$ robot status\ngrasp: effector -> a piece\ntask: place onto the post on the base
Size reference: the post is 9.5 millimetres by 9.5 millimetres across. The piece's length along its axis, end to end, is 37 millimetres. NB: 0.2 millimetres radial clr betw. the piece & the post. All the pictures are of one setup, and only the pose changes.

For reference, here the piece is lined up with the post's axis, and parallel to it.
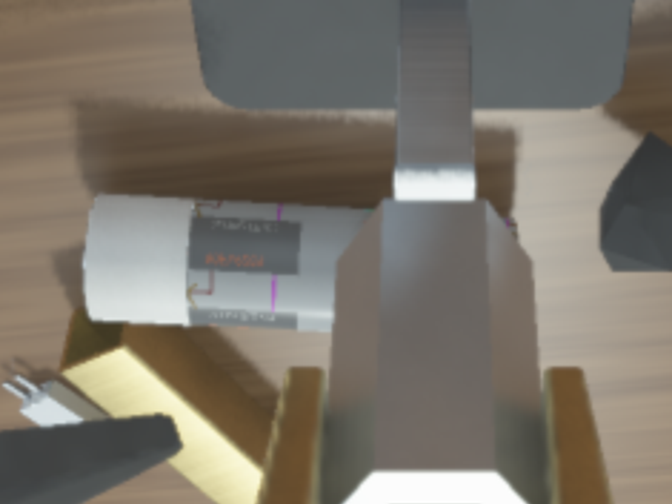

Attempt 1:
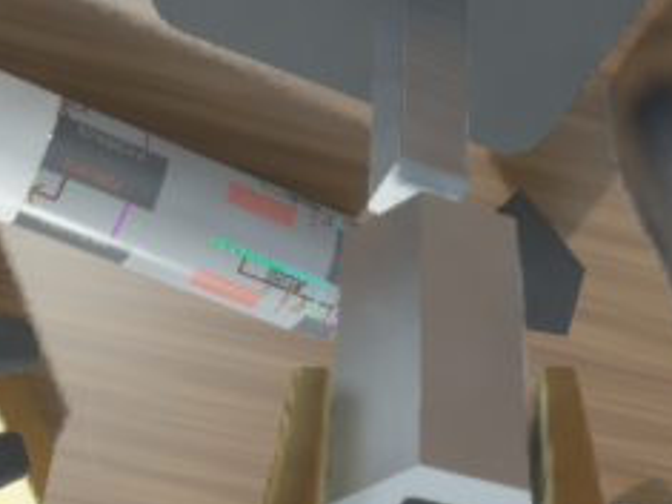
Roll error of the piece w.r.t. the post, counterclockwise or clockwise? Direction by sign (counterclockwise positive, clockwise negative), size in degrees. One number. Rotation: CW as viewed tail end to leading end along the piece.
3.8

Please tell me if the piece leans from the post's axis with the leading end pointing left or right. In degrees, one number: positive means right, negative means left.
0.0

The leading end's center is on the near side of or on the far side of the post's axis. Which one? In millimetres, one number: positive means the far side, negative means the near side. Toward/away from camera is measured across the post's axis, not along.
1.0

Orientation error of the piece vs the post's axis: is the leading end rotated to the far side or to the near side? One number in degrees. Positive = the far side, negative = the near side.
0.0
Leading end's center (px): (434, 259)
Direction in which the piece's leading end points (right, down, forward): [0.00, -0.74, 0.67]
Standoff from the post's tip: 9.5 mm

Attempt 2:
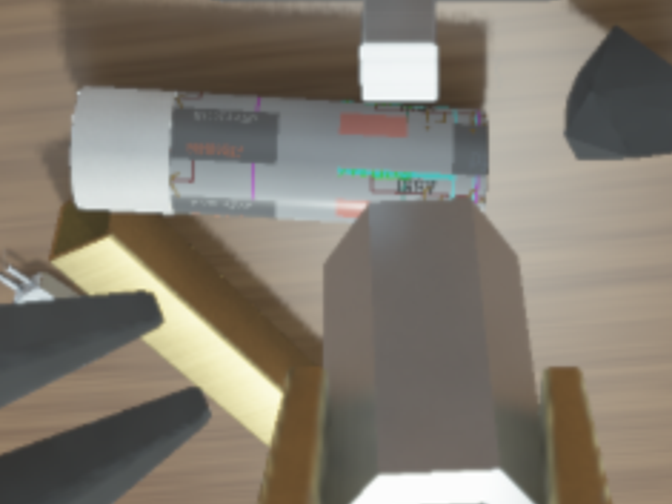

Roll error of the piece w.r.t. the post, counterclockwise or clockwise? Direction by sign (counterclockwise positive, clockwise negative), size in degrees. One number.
0.0

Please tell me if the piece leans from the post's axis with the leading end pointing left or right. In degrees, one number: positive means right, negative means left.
-3.1

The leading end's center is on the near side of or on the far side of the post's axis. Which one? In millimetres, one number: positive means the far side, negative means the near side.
2.6

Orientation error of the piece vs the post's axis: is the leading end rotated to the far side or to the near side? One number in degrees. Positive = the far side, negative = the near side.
3.0
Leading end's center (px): (420, 259)
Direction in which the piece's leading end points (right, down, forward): [-0.06, -0.74, 0.67]
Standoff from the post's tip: 28.9 mm

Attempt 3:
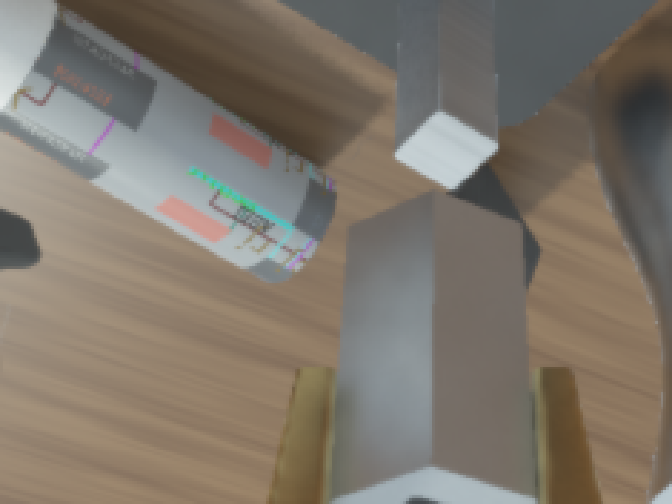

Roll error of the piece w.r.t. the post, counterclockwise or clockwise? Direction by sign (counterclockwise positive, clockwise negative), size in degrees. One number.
9.0

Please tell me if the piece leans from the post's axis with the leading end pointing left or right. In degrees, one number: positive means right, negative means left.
0.0

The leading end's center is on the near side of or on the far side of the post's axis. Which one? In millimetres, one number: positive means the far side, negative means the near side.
1.6

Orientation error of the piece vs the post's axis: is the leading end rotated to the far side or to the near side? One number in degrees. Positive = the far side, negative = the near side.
0.0
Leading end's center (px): (436, 258)
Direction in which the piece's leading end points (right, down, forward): [0.01, -0.75, 0.67]
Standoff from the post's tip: 16.4 mm

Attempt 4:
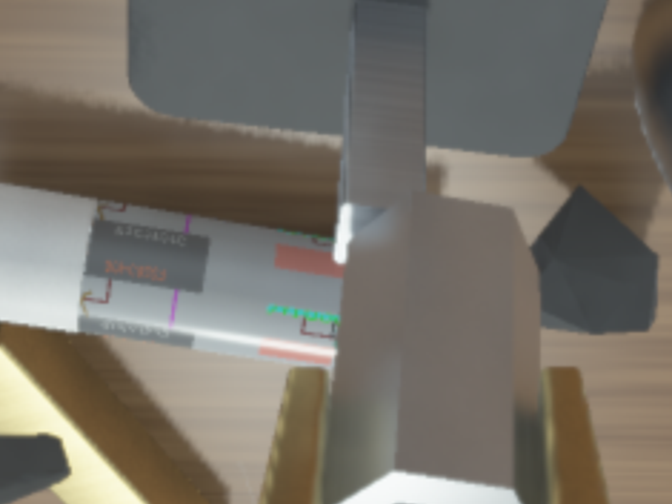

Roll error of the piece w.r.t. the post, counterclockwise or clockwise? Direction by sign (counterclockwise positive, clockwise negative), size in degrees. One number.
-2.9

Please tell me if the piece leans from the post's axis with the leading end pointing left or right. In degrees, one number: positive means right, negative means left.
2.0

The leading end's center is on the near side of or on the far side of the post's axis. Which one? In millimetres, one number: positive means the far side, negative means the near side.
1.9

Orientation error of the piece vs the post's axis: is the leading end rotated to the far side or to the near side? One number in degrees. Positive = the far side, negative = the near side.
-1.6
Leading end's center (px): (444, 255)
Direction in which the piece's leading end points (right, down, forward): [0.04, -0.76, 0.65]
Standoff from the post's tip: 0.8 mm

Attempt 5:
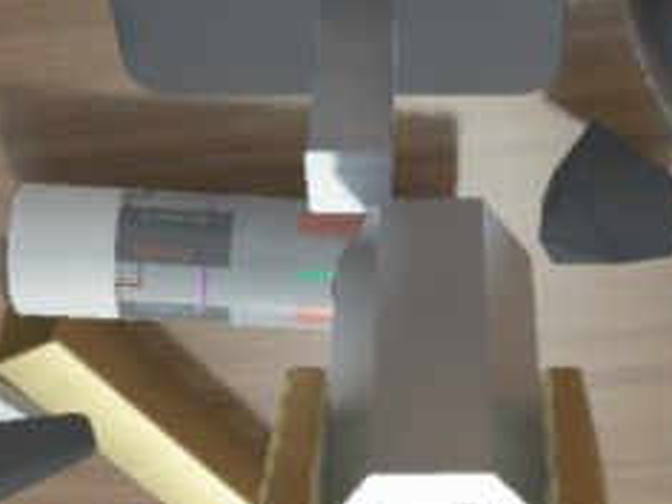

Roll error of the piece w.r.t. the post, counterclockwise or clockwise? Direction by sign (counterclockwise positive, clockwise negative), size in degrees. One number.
1.8

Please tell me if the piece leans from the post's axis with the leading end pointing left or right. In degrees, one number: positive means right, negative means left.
-0.1

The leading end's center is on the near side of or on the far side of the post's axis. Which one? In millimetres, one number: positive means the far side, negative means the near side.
5.5

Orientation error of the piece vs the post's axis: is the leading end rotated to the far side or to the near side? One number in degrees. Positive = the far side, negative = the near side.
0.0
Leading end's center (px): (433, 257)
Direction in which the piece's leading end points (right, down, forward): [0.00, -0.75, 0.66]
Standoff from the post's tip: 6.2 mm

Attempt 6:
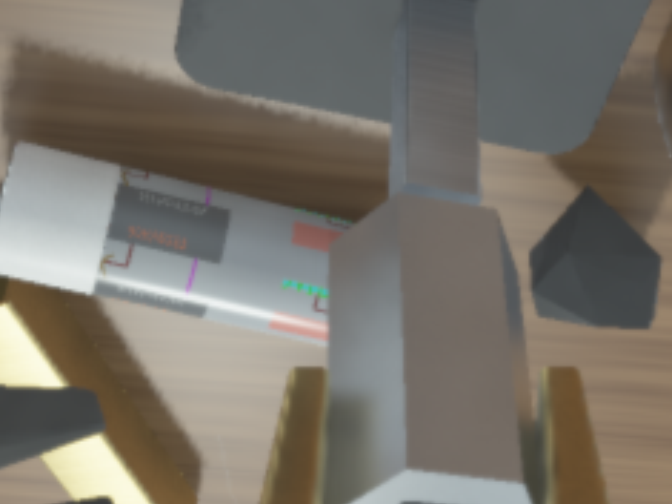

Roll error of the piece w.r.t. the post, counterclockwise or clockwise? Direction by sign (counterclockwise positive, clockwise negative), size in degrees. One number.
-0.5

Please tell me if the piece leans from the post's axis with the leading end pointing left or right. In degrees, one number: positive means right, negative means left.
-2.3

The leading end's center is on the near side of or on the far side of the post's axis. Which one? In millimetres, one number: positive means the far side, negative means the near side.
-0.8

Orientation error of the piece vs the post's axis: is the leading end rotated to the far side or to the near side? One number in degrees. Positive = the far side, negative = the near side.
-0.5
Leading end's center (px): (424, 257)
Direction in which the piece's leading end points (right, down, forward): [-0.04, -0.75, 0.66]
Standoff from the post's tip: 7.5 mm

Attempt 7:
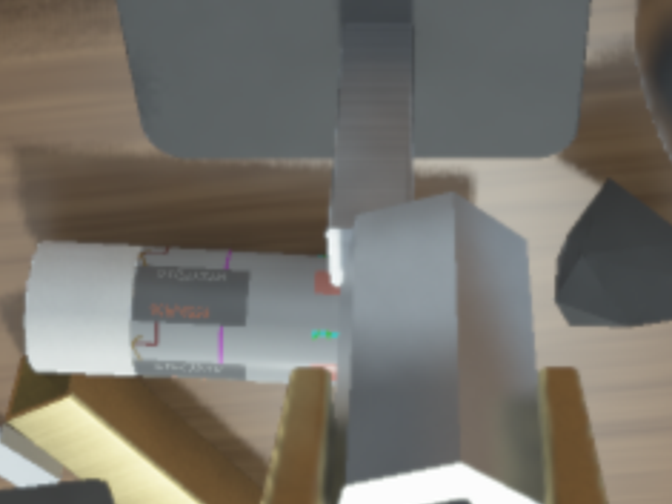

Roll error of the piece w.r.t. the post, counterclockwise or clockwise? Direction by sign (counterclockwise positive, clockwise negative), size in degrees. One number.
18.2

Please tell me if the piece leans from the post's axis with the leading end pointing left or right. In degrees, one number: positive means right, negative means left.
-0.5

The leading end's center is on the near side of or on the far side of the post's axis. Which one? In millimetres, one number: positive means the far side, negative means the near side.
-0.4

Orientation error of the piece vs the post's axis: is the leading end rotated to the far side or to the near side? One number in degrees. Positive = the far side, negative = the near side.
0.3
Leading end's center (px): (432, 259)
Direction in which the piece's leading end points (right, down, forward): [-0.01, -0.74, 0.68]
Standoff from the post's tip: 0.5 mm
